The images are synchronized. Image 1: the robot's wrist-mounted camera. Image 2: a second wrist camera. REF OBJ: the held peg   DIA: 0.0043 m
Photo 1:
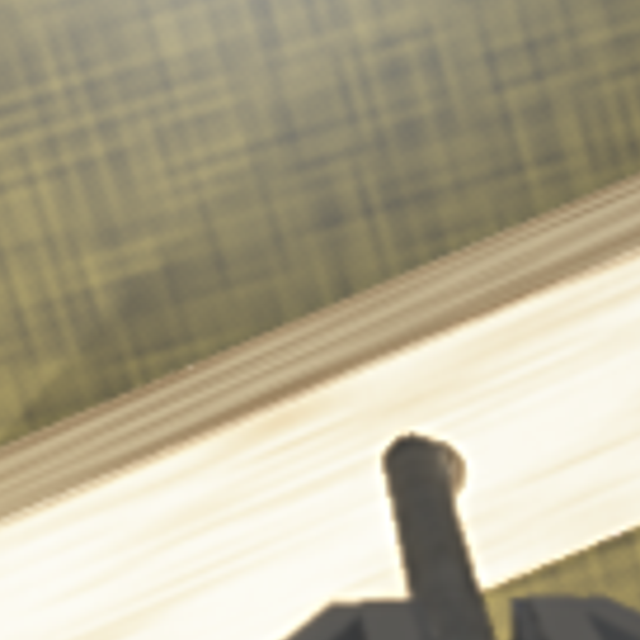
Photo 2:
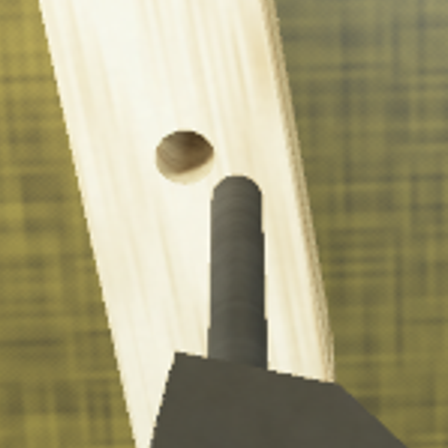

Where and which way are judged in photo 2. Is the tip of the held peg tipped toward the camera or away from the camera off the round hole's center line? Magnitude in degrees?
1° away
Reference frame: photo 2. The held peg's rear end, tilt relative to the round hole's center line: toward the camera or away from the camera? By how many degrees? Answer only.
1° toward
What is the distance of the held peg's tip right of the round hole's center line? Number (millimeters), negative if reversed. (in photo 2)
4.6
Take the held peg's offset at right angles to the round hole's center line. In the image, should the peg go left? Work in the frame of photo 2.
Yes
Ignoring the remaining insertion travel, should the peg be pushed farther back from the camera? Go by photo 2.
Yes.
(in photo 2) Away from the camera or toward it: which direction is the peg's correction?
Away from the camera.
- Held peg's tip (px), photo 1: [412, 462]
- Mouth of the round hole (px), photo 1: [430, 474]
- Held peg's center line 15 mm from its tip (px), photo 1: [430, 537]
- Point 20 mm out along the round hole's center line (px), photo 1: [460, 570]
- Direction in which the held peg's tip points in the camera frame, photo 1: [-0.01, -0.21, 0.98]
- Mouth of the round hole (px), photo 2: [184, 157]
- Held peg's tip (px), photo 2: [236, 197]
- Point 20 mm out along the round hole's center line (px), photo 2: [180, 268]
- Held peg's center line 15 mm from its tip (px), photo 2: [237, 286]
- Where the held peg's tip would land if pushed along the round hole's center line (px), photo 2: [236, 144]
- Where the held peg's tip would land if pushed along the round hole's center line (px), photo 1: [399, 420]
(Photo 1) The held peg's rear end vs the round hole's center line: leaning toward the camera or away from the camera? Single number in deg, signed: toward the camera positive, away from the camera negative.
0
